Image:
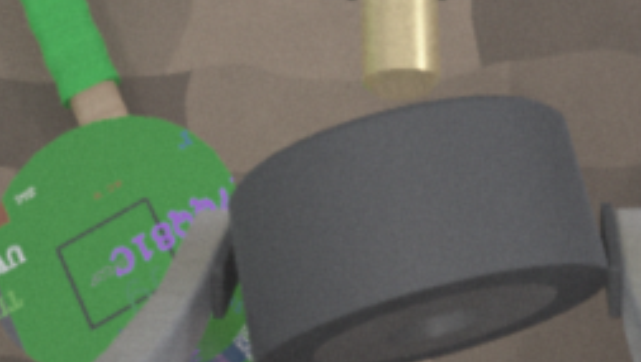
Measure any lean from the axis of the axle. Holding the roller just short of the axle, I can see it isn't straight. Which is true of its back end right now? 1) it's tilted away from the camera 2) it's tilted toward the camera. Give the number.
2
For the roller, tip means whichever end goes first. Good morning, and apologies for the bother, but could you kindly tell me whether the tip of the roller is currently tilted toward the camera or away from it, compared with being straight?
Away
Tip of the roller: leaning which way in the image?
Left
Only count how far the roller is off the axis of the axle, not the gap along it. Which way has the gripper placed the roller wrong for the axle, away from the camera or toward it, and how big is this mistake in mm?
Toward the camera, 6.9 mm.
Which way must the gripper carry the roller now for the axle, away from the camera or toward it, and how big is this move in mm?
Away from the camera, 6.9 mm.
